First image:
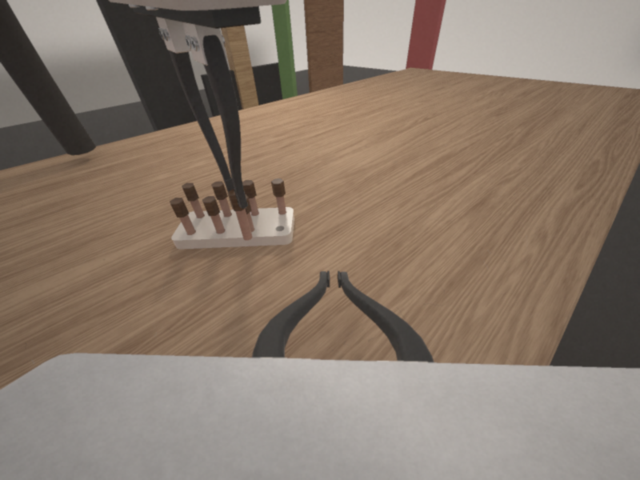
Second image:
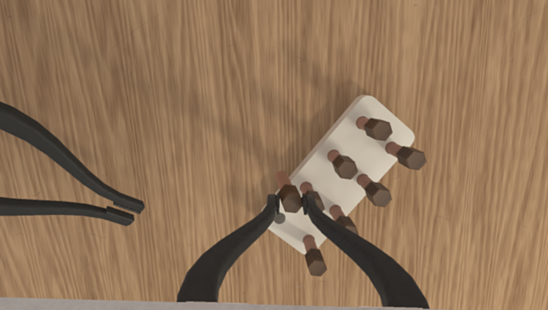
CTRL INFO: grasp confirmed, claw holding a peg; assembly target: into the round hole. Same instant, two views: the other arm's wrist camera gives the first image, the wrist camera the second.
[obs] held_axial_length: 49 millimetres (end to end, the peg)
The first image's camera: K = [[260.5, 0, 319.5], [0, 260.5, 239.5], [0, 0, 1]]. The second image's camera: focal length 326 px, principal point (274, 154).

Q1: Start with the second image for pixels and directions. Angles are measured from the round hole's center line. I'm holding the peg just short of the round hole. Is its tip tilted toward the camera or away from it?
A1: Toward the camera.
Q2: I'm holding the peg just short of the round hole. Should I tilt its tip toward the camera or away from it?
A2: Away from the camera.
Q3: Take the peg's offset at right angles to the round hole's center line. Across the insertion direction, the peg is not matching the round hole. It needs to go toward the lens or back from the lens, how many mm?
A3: Back from the lens, 34.0 mm.
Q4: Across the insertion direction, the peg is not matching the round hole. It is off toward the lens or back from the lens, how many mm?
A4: Toward the lens, 34.0 mm.
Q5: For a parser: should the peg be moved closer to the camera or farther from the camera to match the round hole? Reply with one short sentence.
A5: It should be moved farther from the camera.
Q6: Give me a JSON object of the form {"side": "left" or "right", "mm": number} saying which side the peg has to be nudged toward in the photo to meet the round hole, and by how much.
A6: {"side": "left", "mm": 7.0}
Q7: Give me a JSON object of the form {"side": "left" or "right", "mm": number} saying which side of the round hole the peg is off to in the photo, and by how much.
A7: {"side": "right", "mm": 7.0}
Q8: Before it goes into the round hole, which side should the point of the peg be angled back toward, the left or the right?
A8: It should be angled back toward the right.
